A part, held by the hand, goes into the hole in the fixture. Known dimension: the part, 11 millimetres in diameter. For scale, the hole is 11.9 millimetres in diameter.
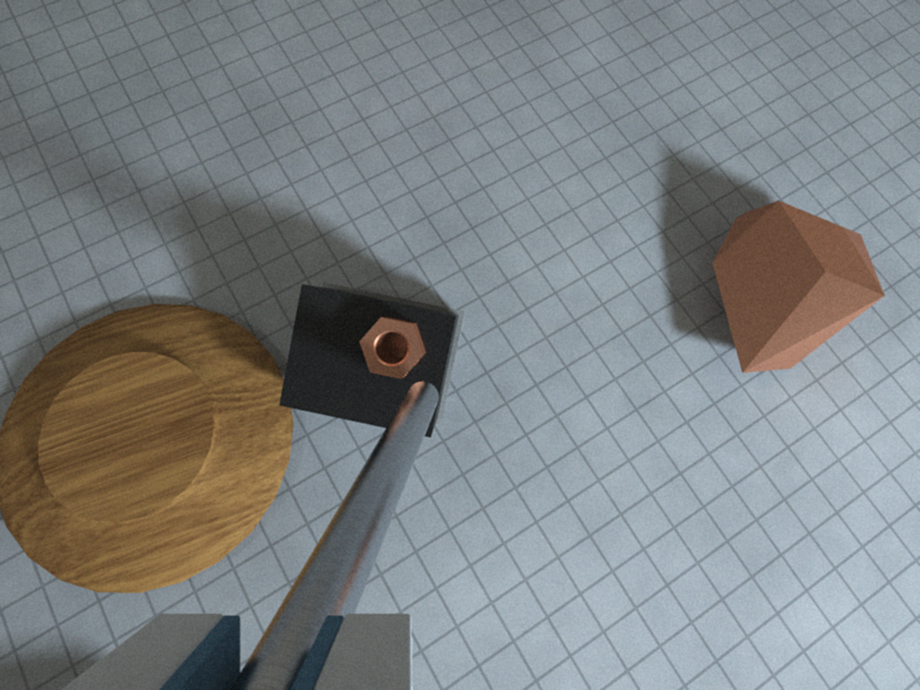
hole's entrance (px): [391, 348]
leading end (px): [423, 396]
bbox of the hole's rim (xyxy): [375, 332, 407, 364]
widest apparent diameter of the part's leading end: 31 px
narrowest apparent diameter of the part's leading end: 29 px
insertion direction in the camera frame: [0.03, -0.07, 1.00]
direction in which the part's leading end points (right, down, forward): [0.09, -0.22, 0.97]
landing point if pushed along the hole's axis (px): [425, 392]
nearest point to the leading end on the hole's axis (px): [387, 350]
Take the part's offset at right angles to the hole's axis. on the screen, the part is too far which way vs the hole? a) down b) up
a
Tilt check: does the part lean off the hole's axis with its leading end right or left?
right
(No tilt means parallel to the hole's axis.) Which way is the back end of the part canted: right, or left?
It's canted left.
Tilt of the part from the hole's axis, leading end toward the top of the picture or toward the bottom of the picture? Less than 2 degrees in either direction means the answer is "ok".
up
